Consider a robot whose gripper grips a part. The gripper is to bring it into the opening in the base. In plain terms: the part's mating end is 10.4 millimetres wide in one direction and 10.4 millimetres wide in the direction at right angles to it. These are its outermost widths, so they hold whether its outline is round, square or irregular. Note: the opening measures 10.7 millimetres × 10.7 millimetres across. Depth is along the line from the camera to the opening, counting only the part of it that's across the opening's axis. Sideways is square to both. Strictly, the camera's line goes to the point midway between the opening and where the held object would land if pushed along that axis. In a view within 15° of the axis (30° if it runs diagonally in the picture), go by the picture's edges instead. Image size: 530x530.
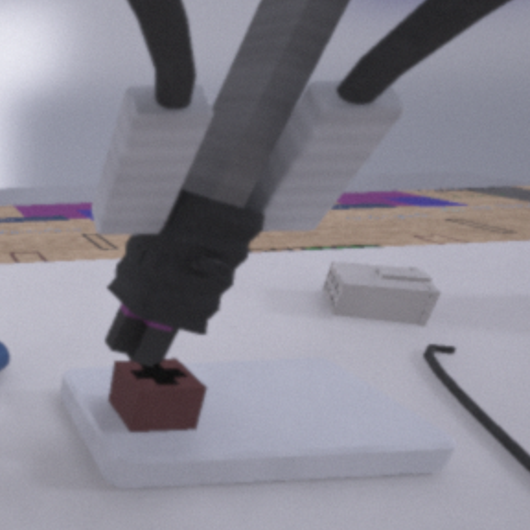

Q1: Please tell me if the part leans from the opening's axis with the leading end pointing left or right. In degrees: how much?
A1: Left, 14 degrees

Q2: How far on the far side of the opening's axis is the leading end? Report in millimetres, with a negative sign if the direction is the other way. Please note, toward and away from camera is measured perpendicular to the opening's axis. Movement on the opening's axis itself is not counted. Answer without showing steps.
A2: -11.1

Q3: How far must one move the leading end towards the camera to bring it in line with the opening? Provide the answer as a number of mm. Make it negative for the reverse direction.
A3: -11.1

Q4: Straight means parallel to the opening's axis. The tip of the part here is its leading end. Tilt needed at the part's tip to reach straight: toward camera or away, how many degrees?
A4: Away, 7°
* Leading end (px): (132, 352)
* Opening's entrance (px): (158, 373)
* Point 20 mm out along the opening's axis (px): (178, 279)
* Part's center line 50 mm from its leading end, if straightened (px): (189, 32)
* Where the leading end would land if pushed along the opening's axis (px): (125, 393)
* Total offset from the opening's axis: 12.4 mm
